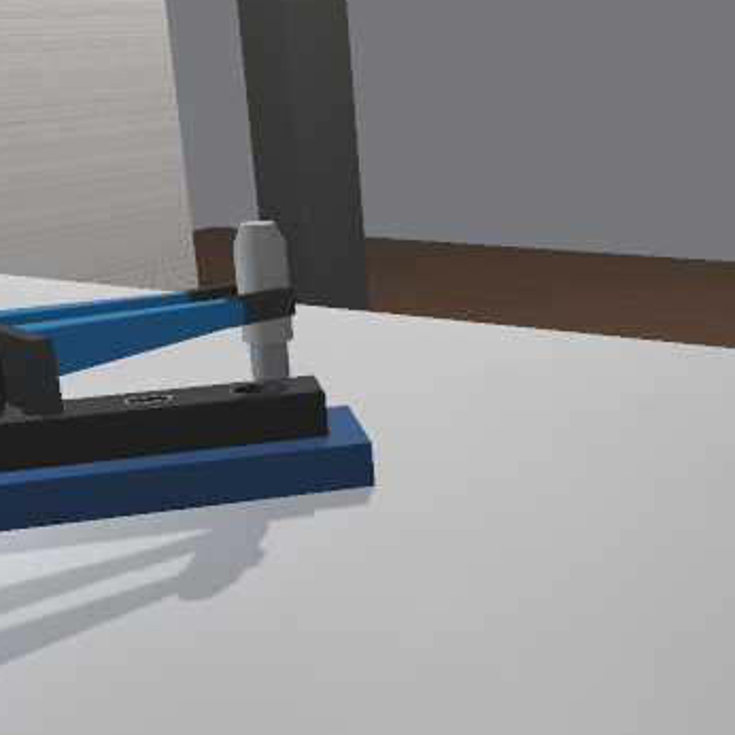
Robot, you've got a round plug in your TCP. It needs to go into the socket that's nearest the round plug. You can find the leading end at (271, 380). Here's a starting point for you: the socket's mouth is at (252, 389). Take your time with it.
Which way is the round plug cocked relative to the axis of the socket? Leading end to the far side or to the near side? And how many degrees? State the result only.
far side, 0.7°
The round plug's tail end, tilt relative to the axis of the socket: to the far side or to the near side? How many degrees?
near side, 0.7°
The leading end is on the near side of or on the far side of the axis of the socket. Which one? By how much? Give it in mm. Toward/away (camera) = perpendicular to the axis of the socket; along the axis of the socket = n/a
Hard to tell from this view: probably between 5.0 mm to the near side and 7.0 mm to the far side. A closer look or another angle would help.
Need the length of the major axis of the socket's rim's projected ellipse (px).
39 px
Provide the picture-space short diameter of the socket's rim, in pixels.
9 px
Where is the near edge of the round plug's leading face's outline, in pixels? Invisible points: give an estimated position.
(272, 383)
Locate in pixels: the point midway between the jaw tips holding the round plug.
(271, 297)
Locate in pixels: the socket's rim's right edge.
(271, 387)
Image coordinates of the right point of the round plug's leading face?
(284, 379)
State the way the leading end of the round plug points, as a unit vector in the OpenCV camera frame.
[0.02, 0.94, 0.35]
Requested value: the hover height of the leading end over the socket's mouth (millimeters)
1.4 mm
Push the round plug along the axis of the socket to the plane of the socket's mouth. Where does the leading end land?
(272, 384)
